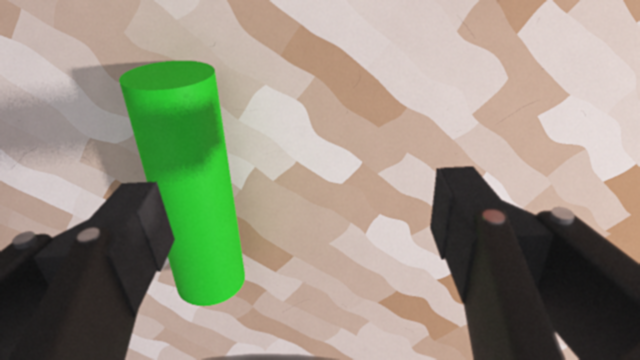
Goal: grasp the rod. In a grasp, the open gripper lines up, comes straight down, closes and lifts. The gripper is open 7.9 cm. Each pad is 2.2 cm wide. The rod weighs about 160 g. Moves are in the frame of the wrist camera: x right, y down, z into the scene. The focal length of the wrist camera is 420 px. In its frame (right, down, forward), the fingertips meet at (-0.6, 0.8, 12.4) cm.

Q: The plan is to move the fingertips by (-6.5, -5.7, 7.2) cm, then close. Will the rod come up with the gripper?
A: Yes.

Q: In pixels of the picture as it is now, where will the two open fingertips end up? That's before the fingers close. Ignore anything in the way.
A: (85, 79) and (252, 69)

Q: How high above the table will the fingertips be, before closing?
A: 1.3 cm

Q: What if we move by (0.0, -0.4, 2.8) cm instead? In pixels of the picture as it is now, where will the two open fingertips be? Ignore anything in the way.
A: (194, 195) and (411, 185)

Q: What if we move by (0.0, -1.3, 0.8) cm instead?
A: (174, 169) and (424, 156)

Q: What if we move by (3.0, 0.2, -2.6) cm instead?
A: (255, 227) and (593, 212)

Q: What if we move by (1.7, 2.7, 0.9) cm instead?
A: (228, 293) and (477, 283)

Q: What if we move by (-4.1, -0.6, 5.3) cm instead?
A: (116, 187) and (301, 178)

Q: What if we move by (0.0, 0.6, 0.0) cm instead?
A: (166, 232) and (432, 220)

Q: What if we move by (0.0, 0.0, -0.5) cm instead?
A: (160, 213) and (437, 200)

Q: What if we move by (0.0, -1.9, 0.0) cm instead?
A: (166, 148) and (432, 134)
